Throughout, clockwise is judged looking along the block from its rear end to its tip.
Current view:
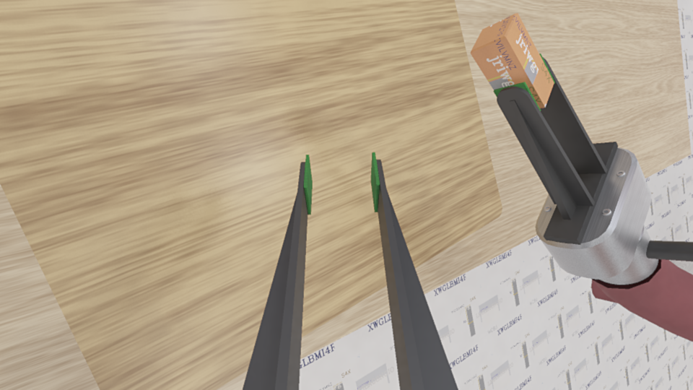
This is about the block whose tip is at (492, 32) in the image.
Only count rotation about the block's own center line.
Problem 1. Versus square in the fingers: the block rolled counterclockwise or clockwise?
clockwise

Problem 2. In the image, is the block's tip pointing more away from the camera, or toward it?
toward
